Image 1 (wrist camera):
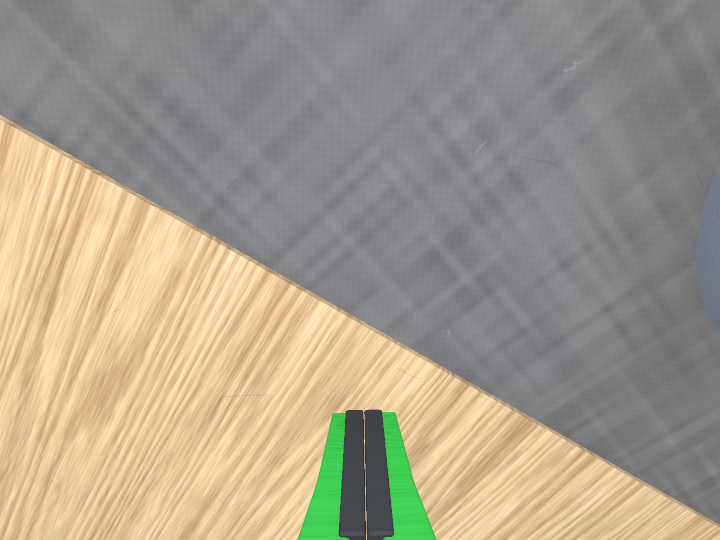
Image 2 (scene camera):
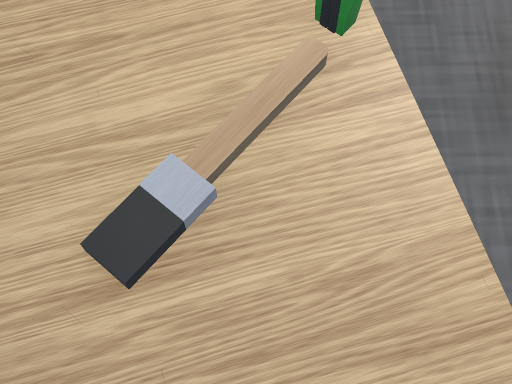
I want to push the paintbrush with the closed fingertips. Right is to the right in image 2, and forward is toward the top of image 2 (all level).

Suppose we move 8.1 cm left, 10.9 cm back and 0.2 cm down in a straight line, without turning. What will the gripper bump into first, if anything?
The paintbrush
